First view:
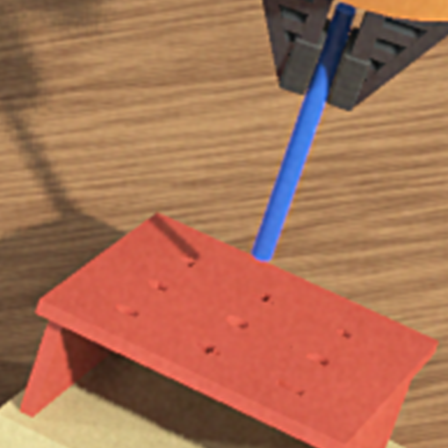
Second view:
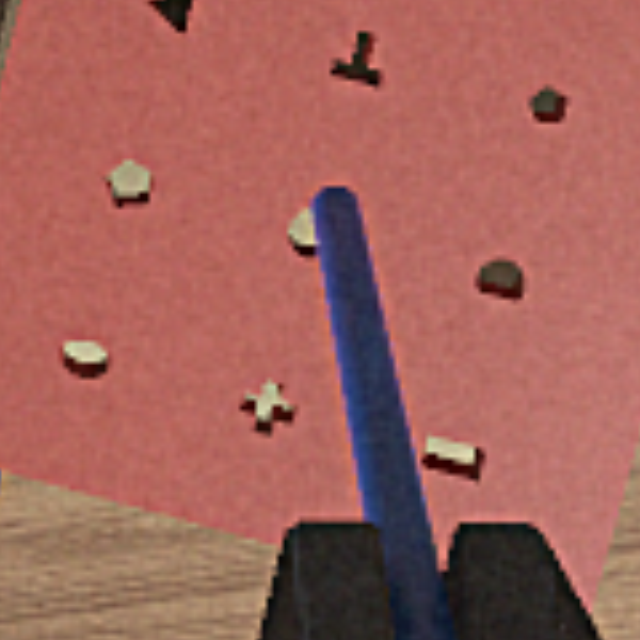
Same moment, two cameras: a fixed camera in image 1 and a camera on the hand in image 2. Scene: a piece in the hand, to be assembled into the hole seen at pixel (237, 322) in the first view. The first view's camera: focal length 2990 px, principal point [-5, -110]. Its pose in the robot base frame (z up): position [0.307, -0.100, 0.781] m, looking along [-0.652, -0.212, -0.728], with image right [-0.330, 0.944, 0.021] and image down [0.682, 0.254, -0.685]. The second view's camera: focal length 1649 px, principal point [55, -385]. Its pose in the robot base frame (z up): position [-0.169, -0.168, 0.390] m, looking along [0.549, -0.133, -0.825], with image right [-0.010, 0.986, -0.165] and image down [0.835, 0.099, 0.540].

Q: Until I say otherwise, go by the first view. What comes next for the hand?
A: Tilt the piece's tail end 12 deg further from the camera, pivoting on its leading end. Shift the piece 7 mm nearer to the camera. Then slide it straight in.
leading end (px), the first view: [261, 254]
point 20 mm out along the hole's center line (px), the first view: [268, 233]
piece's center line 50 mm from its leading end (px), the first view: [332, 49]
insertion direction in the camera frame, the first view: [-0.28, 0.91, 0.30]
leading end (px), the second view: [335, 207]
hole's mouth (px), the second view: [314, 233]
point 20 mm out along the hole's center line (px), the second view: [343, 335]
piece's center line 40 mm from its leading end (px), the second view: [409, 586]
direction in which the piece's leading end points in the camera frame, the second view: [0.05, -0.23, 0.97]
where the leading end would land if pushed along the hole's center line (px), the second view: [318, 155]
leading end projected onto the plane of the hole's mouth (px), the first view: [242, 308]
